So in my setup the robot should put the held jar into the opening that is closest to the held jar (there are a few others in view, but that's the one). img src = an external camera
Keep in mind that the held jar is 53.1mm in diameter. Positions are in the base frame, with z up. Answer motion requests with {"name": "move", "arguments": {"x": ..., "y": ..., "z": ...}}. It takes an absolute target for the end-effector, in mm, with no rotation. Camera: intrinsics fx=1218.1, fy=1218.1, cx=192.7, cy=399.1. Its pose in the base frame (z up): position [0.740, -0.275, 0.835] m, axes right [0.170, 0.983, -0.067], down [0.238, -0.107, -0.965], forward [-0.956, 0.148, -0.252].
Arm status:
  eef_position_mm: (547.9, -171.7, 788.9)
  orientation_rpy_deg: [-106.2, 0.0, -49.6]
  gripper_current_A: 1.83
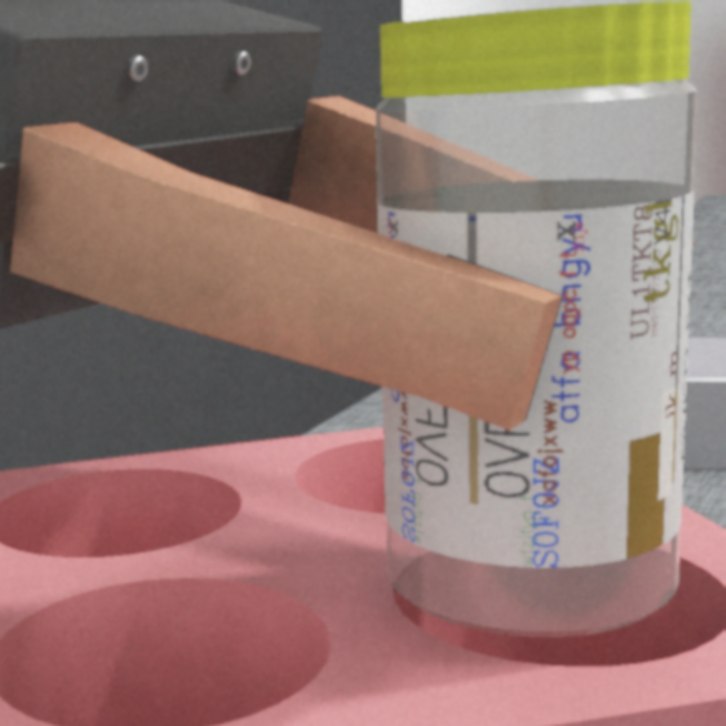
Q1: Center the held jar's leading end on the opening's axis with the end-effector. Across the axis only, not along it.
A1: {"name": "move", "arguments": {"x": 546.3, "y": -164.9, "z": 788.9}}

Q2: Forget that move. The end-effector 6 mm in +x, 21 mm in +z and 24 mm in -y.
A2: {"name": "move", "arguments": {"x": 553.9, "y": -195.7, "z": 809.9}}
